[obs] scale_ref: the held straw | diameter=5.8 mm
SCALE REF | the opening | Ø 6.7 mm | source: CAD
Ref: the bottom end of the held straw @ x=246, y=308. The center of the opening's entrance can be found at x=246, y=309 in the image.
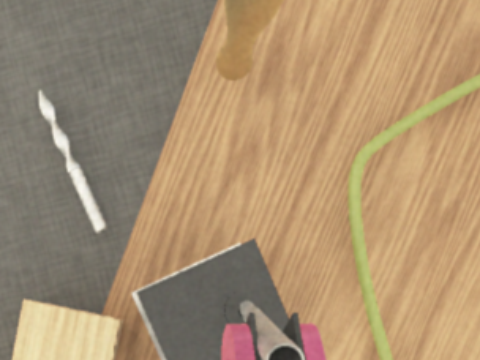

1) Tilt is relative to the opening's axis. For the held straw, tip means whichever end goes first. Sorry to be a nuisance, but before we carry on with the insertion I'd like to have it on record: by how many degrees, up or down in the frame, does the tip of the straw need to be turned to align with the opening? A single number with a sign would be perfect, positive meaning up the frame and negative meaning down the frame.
-4.0°
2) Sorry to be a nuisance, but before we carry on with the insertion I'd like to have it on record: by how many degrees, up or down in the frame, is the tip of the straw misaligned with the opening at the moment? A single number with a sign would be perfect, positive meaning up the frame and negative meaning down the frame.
+4.0°
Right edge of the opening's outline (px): x=254, y=309
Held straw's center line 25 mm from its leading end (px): x=249, y=312
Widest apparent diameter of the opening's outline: 17 px
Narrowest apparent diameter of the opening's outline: 16 px
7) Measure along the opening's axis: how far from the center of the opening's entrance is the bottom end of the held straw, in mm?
Hard to tell when looking along the axis: about 0 to 24 mm. A side view would help.
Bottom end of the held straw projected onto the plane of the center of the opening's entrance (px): x=244, y=308
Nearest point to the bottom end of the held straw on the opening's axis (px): x=249, y=309
